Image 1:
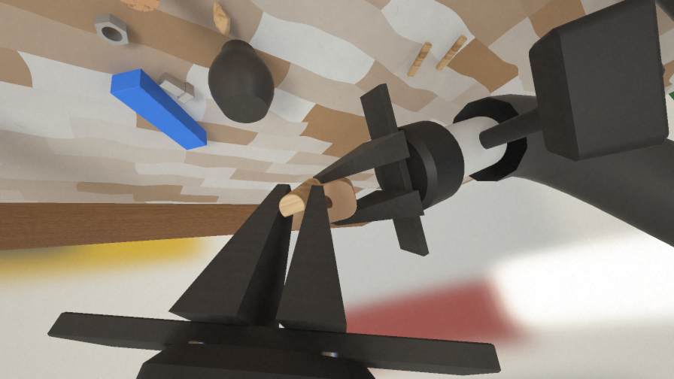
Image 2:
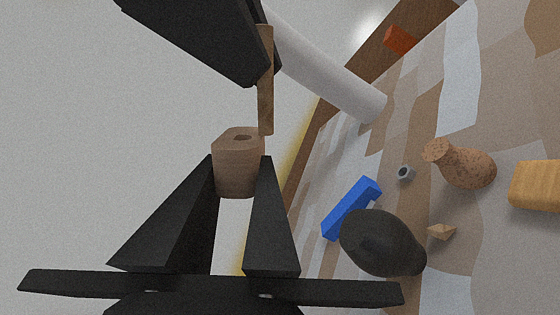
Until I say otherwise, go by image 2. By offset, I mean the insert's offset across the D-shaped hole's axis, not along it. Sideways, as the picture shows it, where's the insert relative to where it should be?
Too far right

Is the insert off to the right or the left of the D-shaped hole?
It's off to the right.

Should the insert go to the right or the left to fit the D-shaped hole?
It should go to the left.
